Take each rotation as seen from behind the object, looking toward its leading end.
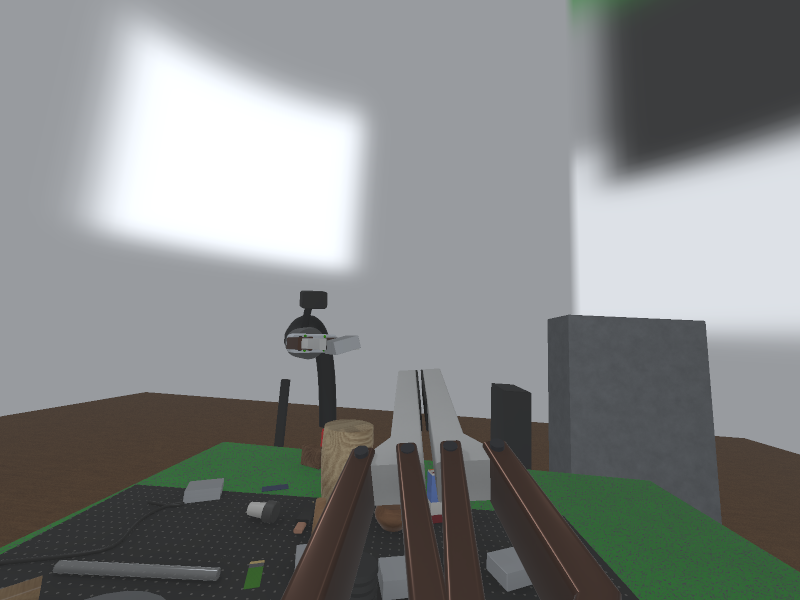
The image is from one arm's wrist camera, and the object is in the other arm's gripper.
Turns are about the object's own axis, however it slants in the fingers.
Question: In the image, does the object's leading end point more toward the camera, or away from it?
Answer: toward

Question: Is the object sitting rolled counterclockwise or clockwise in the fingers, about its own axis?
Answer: clockwise

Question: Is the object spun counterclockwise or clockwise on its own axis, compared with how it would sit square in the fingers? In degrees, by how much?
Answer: 16° clockwise
